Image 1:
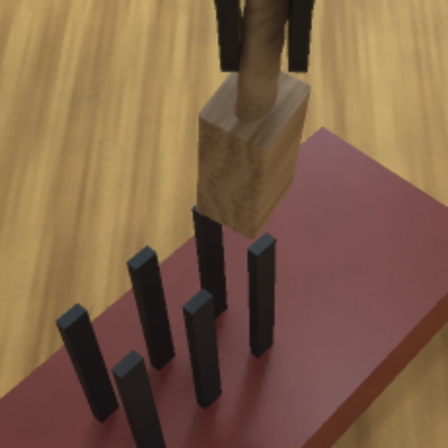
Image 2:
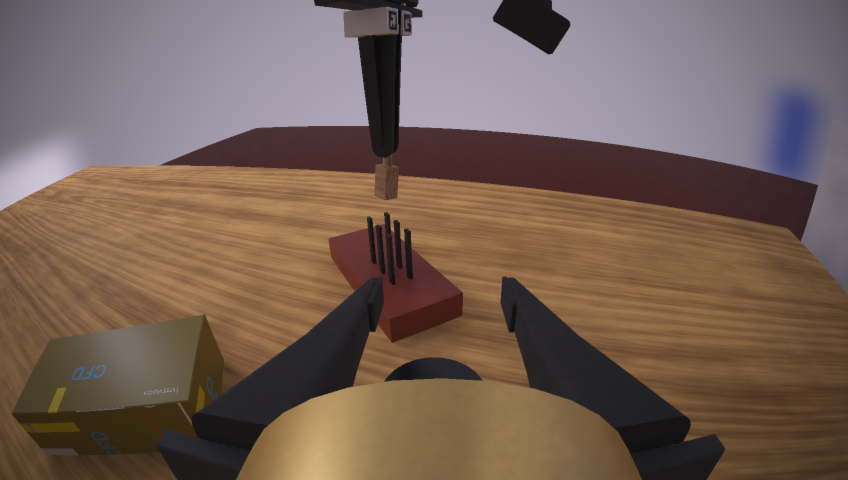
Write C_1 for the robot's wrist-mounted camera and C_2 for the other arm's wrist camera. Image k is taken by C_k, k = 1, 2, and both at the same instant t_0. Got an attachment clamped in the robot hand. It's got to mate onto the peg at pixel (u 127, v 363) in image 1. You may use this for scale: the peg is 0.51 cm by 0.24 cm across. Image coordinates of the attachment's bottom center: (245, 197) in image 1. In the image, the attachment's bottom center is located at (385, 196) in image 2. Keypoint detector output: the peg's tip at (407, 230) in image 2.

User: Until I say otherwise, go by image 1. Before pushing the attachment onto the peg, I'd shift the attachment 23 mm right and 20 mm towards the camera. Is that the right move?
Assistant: Not yet. That move goes the wrong way. Swing the attachment's rear end 4 degrees left and 5 degrees away from the camera, pivoting on its bottom. Turn it 13 degrees clockwise, as seen from its rear end. Shift the attachment 23 mm left and 20 mm towards the camera. Then push it straight on.
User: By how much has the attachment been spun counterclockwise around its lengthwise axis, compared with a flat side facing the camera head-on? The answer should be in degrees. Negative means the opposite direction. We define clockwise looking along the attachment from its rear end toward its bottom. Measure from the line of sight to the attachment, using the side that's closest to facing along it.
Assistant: -24
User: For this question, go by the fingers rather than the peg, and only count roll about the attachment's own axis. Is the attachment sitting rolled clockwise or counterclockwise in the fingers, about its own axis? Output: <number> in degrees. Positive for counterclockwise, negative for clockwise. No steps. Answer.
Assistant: -29
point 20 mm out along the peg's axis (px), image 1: (108, 296)
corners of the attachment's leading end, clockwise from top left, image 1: (236, 154), (294, 183), (253, 242), (194, 211)
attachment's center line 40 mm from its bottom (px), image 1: (266, 4)
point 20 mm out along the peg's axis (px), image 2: (406, 202)
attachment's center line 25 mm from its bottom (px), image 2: (387, 163)
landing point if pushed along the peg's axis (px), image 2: (387, 215)
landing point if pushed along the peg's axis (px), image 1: (246, 249)
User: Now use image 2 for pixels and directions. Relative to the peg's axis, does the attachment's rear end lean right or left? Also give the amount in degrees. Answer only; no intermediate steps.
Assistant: right, 6 degrees
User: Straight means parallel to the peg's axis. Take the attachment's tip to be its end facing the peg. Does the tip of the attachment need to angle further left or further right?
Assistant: Further right
